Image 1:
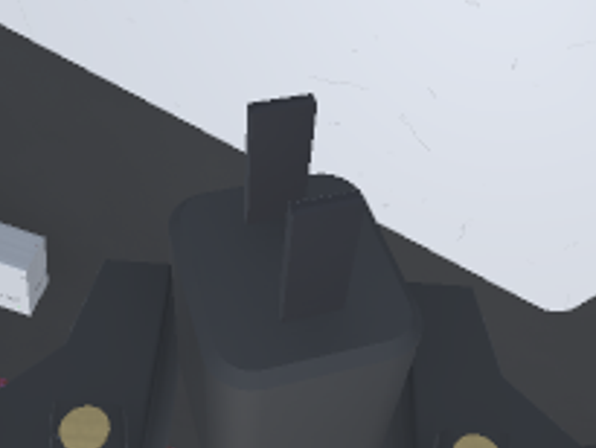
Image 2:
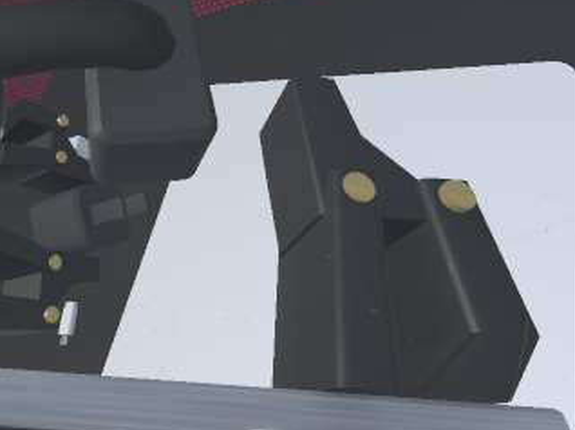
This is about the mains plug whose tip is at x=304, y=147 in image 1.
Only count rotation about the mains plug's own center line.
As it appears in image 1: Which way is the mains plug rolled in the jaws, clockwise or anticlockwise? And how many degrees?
Anticlockwise, 20°
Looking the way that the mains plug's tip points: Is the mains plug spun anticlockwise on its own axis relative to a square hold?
No
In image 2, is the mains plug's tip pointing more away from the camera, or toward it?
Toward
